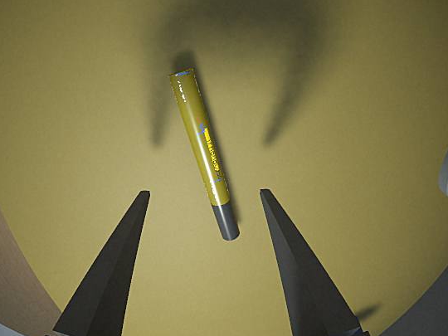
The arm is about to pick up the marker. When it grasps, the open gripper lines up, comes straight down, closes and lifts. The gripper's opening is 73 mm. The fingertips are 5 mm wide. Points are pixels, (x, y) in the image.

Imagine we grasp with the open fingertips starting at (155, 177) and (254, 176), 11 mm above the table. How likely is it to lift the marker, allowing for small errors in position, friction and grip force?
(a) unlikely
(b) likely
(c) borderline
c
